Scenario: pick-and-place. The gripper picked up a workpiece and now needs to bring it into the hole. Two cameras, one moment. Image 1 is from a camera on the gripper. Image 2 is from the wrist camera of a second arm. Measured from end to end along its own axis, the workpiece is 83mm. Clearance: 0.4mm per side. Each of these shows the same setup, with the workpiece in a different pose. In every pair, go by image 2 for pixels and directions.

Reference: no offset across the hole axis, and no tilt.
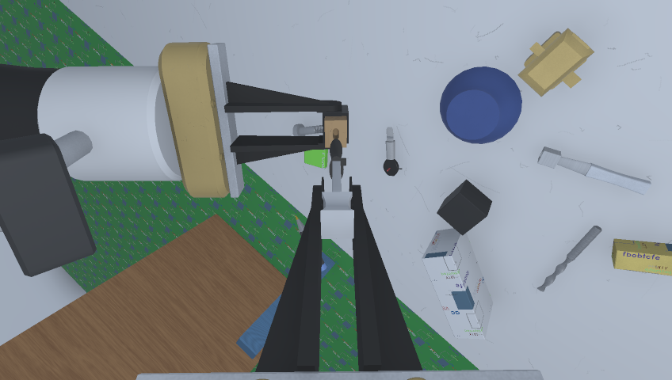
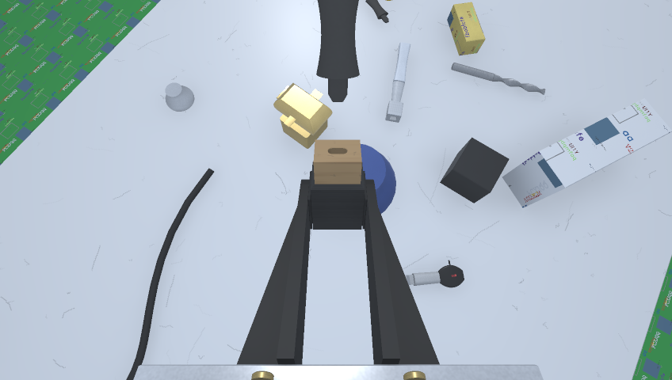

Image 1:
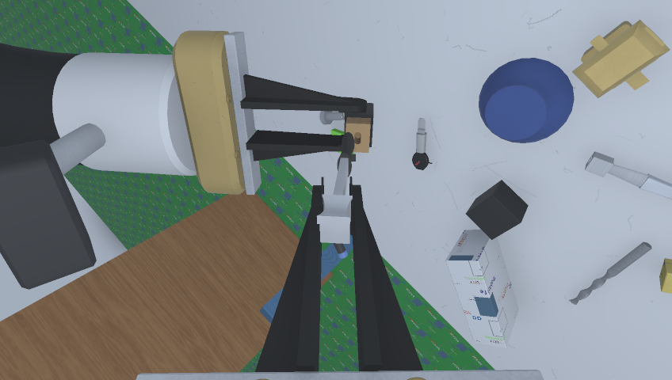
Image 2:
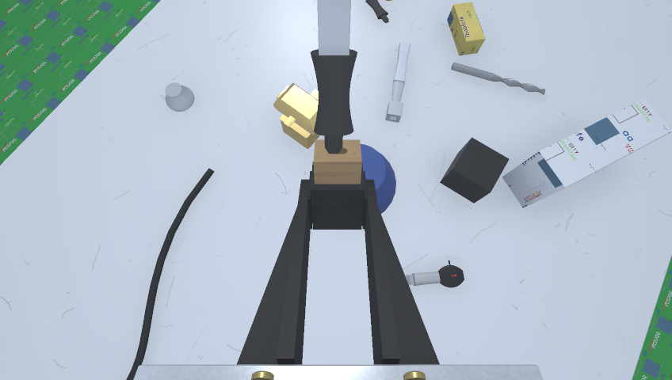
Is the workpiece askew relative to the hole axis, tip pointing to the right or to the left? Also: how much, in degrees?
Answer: 0°
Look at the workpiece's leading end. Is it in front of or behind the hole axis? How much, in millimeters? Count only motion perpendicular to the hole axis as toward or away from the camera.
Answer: In front, 4 mm
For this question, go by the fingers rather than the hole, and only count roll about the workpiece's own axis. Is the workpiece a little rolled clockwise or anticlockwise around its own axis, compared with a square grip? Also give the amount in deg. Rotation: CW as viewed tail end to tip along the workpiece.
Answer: 0°
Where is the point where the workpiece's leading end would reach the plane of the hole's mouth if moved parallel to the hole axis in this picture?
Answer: (333,158)
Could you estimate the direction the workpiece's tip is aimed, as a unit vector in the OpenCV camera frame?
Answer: [-0.01, 0.73, 0.69]
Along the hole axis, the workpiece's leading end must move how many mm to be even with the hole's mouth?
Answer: 2 mm

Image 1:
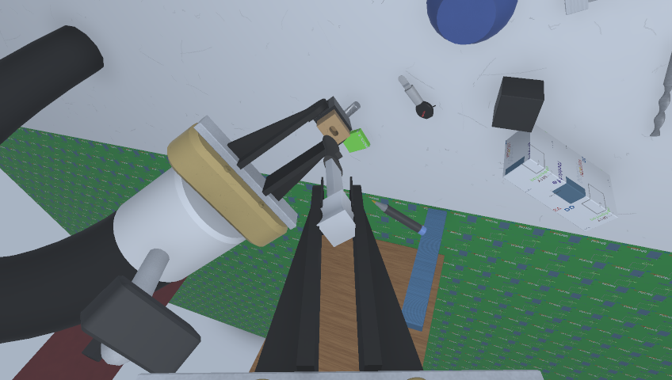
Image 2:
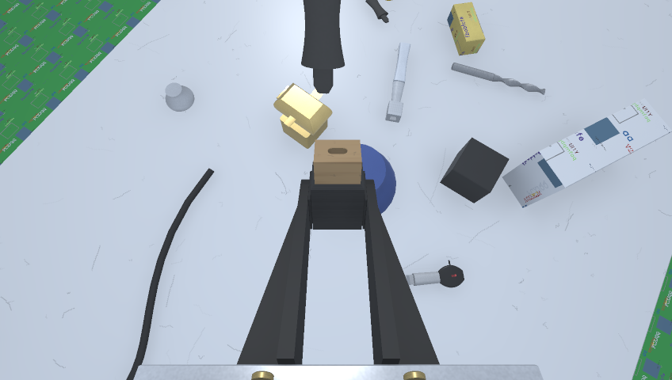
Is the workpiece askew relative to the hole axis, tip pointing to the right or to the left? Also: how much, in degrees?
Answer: Left, 1°
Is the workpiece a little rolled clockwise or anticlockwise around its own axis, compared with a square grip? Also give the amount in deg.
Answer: Anticlockwise, 31°
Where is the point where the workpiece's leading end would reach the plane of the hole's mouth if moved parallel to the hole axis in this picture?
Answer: (324,150)
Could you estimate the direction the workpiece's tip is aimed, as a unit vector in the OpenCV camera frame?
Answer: [-0.01, 0.73, 0.69]
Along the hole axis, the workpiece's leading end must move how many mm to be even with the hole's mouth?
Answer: 23 mm

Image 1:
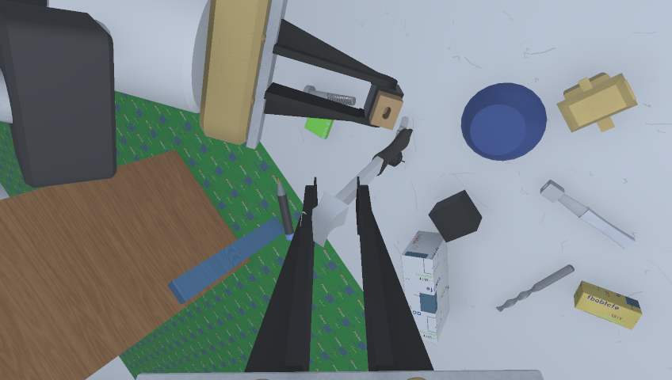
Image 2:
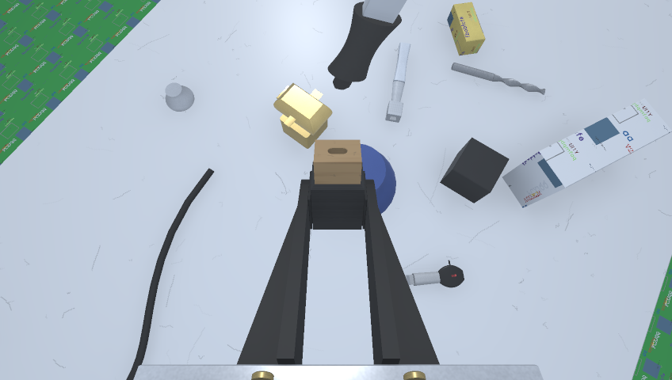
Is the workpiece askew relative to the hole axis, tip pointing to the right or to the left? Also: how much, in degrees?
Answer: Left, 16°
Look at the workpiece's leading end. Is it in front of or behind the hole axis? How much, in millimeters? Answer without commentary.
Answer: Behind, 11 mm
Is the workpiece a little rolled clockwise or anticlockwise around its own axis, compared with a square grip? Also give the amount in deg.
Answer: Clockwise, 11°
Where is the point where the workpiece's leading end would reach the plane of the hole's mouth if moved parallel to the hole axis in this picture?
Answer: (339,133)
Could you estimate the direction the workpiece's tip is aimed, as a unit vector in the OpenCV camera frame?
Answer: [-0.27, 0.27, 0.92]
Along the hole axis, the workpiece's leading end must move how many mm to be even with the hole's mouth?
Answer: 19 mm

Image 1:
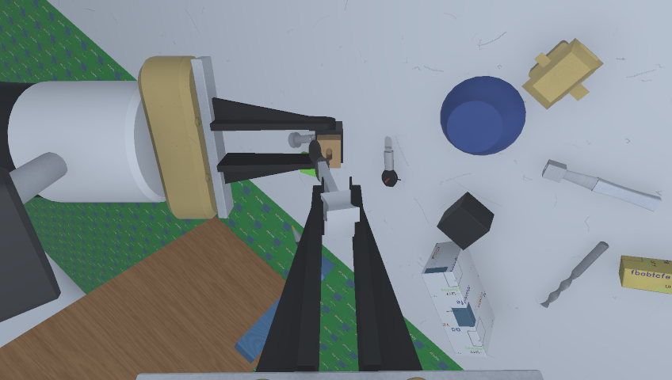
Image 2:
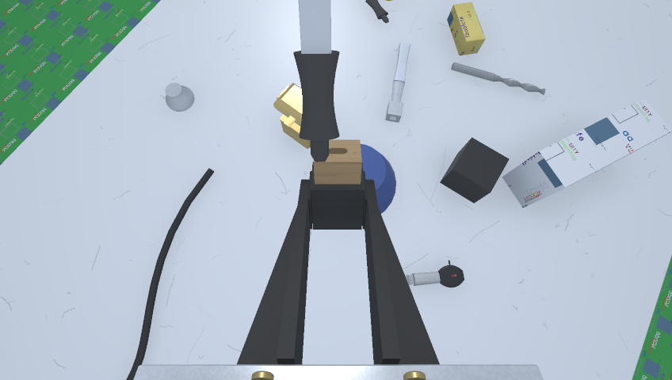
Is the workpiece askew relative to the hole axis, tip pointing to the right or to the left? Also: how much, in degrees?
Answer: 0°
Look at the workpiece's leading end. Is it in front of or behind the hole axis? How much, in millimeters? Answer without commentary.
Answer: In front, 9 mm
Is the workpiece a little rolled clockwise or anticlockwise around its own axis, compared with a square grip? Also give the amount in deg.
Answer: Anticlockwise, 2°
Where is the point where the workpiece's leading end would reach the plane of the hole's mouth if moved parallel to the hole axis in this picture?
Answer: (320,166)
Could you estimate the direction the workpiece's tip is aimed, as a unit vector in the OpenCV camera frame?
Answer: [0.01, 0.84, 0.55]
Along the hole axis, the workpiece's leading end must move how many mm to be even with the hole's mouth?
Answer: 2 mm

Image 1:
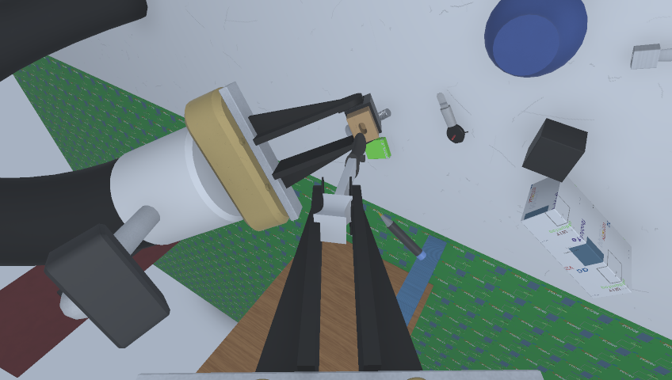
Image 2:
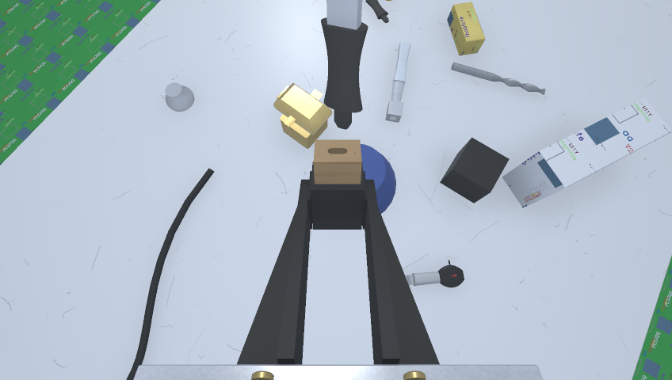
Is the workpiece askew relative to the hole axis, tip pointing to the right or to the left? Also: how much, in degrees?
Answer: 0°
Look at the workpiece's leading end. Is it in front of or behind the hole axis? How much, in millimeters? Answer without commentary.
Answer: In front, 1 mm
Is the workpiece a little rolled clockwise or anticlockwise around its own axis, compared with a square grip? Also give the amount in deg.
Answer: 0°
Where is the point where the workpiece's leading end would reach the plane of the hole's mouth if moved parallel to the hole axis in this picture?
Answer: (342,151)
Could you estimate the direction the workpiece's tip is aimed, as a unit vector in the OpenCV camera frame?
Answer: [0.00, 0.64, 0.77]
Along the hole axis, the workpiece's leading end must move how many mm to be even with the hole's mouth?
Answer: 10 mm
